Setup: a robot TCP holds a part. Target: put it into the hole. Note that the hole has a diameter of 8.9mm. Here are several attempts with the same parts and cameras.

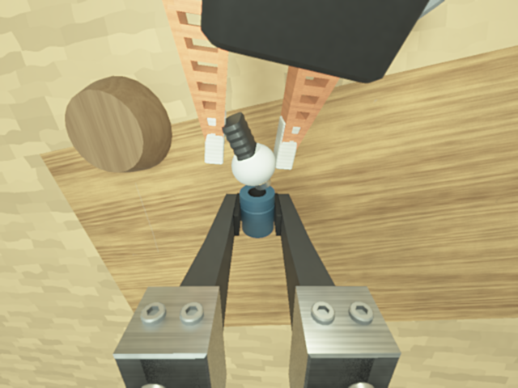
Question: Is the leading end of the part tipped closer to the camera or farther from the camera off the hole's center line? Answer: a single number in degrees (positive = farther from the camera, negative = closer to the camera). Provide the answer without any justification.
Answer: 2

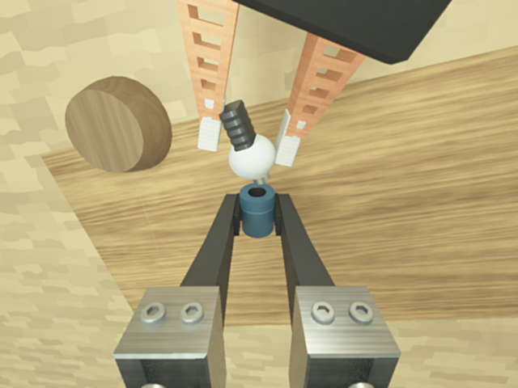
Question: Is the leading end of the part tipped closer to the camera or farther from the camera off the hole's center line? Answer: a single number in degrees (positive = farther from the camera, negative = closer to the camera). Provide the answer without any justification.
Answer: 1

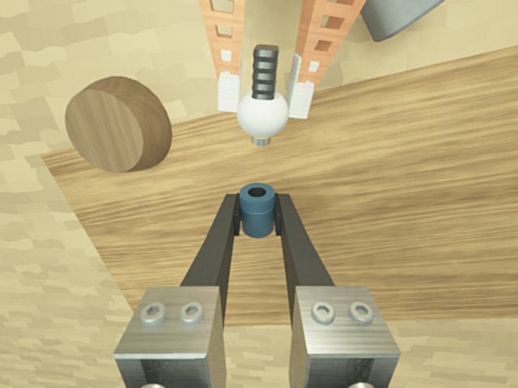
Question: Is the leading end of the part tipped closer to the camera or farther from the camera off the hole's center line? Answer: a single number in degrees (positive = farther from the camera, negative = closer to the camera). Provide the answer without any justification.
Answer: 3

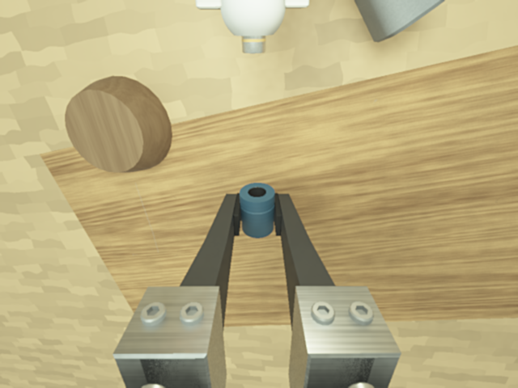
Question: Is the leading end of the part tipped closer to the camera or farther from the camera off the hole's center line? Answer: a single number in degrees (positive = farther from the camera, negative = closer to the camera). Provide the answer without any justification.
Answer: 0
